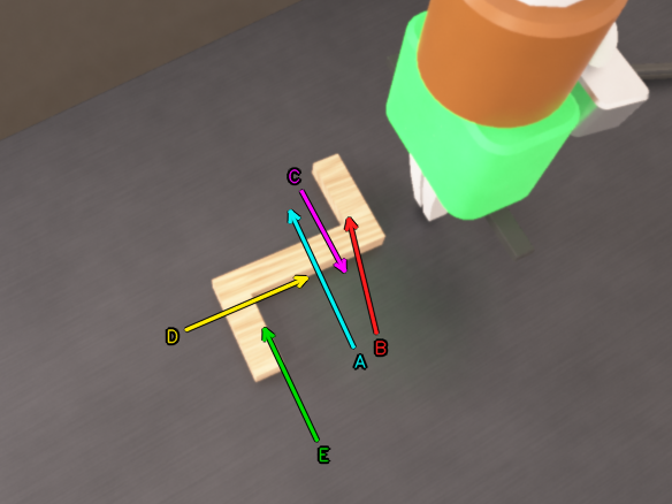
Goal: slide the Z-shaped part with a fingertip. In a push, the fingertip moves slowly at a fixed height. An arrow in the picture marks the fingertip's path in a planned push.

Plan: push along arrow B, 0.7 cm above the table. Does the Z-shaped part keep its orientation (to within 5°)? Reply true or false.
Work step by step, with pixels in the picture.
The push goes from [376, 332] to [349, 219].
In the picture, it goes mostly up.
The center of mass is at [299, 261].
The push's line passes right of the center of mass.
Pushing up, right of the center of mass, turns it counterclockwise.
Answer: false
